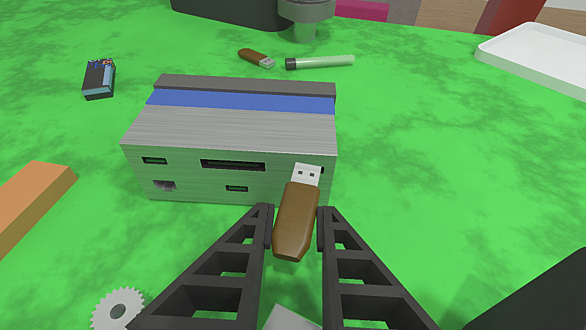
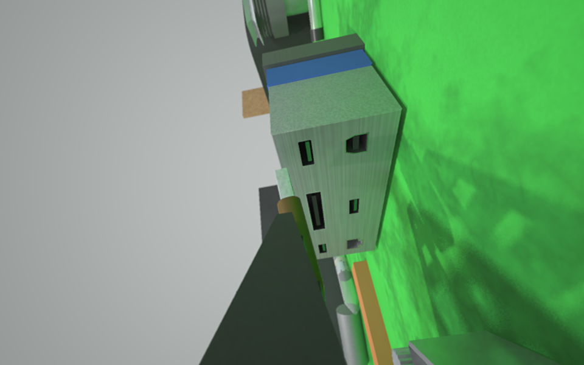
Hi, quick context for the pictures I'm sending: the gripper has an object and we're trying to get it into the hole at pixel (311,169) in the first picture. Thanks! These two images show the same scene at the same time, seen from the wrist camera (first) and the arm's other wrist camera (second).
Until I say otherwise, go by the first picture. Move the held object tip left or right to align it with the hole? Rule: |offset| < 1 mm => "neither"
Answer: right
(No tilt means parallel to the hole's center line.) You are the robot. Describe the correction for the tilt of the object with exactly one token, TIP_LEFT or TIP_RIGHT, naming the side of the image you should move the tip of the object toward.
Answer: TIP_LEFT
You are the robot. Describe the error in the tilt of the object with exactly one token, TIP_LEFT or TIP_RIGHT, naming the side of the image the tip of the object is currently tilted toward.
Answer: TIP_RIGHT
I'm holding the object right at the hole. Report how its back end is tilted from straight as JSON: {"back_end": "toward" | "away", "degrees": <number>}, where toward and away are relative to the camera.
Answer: {"back_end": "away", "degrees": 5.4}
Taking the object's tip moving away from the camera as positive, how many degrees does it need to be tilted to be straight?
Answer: 5.4°
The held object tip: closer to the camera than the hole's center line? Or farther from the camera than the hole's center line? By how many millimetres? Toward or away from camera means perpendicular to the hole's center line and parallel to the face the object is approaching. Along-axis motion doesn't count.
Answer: closer, 9.8 mm
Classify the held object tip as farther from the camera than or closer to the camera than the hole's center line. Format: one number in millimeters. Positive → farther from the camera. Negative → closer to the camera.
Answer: -9.8
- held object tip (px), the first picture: [308, 166]
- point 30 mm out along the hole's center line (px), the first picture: [311, 219]
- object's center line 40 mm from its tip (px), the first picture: [288, 248]
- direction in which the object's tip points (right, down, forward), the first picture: [0.22, -0.76, 0.61]
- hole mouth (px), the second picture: [306, 153]
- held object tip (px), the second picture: [283, 177]
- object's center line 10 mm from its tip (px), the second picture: [289, 201]
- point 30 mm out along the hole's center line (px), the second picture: [319, 223]
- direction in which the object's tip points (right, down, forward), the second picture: [-0.22, -0.82, 0.53]
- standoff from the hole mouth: 7.6 mm
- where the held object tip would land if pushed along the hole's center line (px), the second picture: [282, 163]
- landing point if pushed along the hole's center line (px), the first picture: [308, 155]
